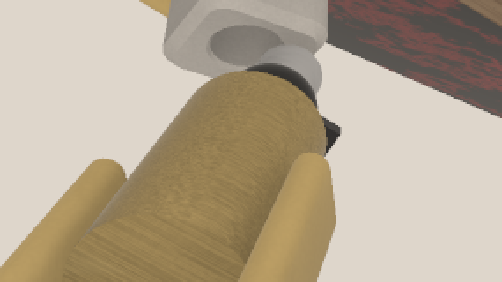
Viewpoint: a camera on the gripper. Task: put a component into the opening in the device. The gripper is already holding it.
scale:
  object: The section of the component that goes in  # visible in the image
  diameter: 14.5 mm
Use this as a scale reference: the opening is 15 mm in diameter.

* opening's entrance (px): (246, 48)
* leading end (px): (292, 69)
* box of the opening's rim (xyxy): [210, 27, 280, 69]
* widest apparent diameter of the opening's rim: 71 px
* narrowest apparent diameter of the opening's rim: 42 px
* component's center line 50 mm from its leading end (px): (214, 205)
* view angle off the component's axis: 31°
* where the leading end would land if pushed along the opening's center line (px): (292, 58)
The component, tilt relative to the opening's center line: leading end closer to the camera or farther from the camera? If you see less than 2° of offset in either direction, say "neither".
farther
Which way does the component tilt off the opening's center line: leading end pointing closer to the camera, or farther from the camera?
farther
